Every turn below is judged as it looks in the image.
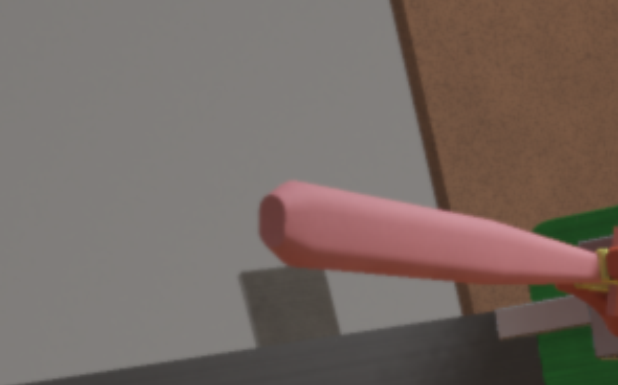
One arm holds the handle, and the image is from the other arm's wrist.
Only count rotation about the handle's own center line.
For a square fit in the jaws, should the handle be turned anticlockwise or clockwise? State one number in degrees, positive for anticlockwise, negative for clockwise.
+16
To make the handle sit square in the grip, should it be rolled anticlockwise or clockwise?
Anticlockwise
